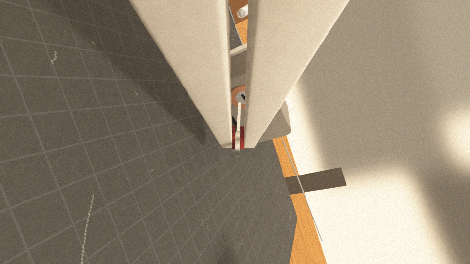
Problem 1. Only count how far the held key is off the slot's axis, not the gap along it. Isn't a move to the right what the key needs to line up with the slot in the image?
Yes
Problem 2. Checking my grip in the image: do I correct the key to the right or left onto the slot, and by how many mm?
Right, 3 mm
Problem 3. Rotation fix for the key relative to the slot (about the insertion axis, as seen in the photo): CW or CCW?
CCW
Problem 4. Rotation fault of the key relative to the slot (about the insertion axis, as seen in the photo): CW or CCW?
CW
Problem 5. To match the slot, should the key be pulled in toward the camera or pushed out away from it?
Pushed out
